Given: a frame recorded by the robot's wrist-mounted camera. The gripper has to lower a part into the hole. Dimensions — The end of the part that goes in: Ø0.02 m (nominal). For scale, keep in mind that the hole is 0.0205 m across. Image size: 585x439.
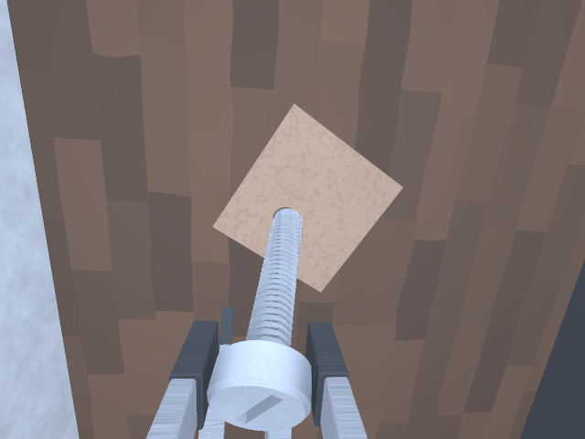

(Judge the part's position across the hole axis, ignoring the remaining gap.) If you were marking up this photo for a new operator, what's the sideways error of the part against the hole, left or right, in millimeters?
Right, 2.0 mm

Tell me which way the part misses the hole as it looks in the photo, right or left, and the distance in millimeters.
Right, 2.0 millimeters

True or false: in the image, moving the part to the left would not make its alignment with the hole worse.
True

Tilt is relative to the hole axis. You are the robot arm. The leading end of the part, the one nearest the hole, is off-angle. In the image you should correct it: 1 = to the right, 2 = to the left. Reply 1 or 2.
2

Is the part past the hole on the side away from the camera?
No

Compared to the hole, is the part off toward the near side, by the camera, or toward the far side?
Toward the near side, 10.0 mm.

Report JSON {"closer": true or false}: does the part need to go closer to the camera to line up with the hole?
{"closer": false}

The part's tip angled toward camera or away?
toward
